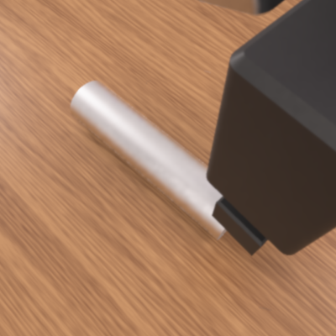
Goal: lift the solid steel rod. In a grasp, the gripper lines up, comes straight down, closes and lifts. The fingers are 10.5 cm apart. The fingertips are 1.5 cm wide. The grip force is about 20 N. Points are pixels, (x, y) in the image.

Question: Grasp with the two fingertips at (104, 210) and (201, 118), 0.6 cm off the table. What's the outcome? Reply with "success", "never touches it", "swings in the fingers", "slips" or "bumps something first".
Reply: success
